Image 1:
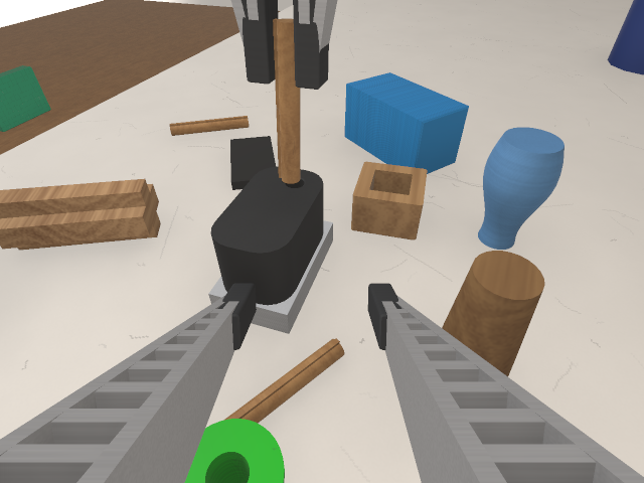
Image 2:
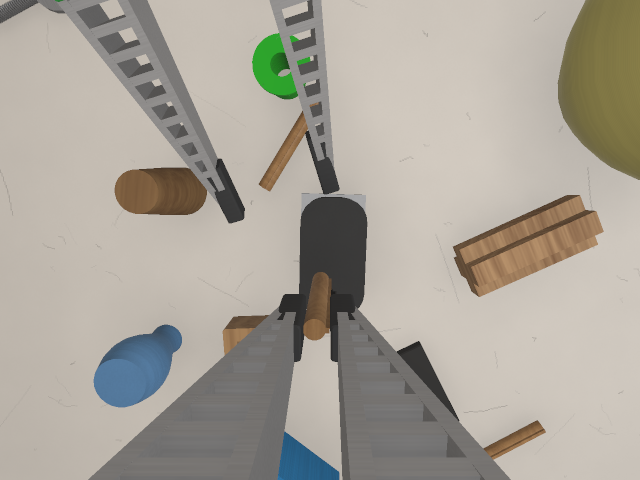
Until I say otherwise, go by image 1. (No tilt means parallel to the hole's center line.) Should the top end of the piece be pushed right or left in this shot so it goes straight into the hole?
Left.
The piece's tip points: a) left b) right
a
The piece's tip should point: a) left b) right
b
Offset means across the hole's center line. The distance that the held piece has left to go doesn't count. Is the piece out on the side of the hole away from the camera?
No
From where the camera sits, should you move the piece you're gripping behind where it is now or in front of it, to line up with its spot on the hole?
Behind
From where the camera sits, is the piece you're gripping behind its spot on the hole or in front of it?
In front
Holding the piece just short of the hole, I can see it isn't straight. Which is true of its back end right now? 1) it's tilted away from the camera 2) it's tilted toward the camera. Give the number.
1
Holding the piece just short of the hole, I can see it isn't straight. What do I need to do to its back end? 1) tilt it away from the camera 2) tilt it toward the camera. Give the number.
2
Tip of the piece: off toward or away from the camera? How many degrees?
Toward, 3°
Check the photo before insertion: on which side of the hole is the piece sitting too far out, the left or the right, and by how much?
The left, 2 mm
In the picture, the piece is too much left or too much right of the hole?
Too much left
